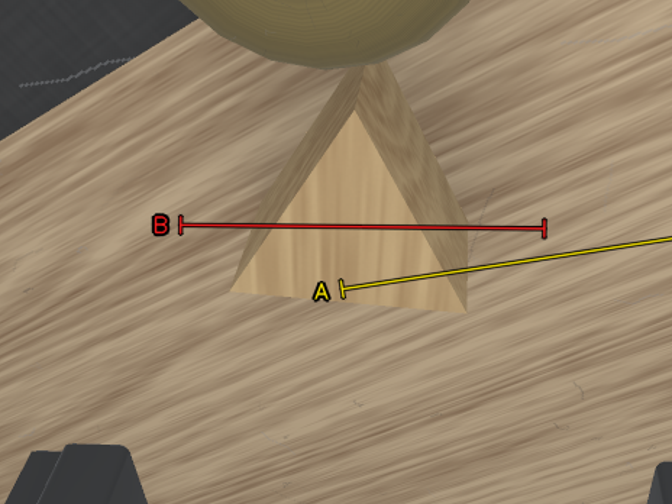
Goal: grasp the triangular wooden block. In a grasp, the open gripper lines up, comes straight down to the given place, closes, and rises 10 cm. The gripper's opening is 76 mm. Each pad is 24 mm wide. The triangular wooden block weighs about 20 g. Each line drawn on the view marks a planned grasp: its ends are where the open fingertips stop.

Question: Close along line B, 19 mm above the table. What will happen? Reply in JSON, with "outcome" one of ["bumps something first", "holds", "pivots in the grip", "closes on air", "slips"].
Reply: {"outcome": "holds"}
